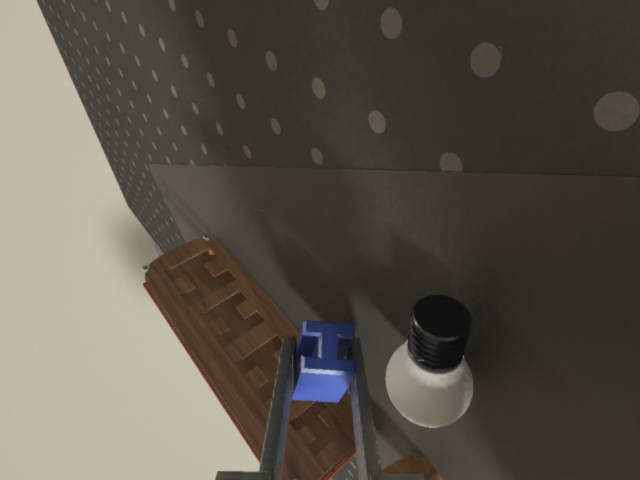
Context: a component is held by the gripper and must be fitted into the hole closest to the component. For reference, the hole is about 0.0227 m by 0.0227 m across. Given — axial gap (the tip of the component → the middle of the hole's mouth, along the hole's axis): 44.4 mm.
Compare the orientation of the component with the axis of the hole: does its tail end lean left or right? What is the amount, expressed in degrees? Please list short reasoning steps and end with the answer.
Tip at (315, 378)
30 mm back along its center line: (324, 356)
If it were straight, that would be at (317, 350)
The difference has a component of 7.5 px right
At about 2.26 px/mm, that's 7.5 / 2.26 = 3.3 mm
Its tail end leans asin(3.3 / 30) = 6° that way, so its tip points left
=> 6° right

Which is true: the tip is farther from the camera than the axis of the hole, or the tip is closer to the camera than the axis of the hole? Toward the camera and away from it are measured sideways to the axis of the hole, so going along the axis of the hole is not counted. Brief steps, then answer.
Tip at (315, 378), hole at (317, 425)
Gap along the axis ≈ 44.4 mm
Pushed straight in, it lands at (312, 409)
Its miss has a component of 15.9 px farther from the camera
Scale that way ≈ 1.81 px/mm
Offset = 15.9 / 1.81 = 8.8 mm
=> farther

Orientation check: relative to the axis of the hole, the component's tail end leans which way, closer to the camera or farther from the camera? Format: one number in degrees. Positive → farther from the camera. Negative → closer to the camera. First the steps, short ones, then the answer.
If it were straight, the component would be seen about 23° from end-on
It's seen about 19° from end-on
Its tail end leans 23 - 19 = 4° closer to the camera, so its tip points farther from the camera
=> -4

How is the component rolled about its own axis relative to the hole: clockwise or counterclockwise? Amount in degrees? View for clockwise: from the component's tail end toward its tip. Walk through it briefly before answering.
Across its tip, its midline runs from (295, 376) to (335, 379)
Matched to the hole, that would run from (299, 390) to (330, 366)
So it's rolled about 41° clockwise
=> 41° clockwise
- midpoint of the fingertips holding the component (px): (321, 354)
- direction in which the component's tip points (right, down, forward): [-0.14, 0.59, 0.79]
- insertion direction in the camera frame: [-0.04, 0.67, 0.74]
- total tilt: 8°
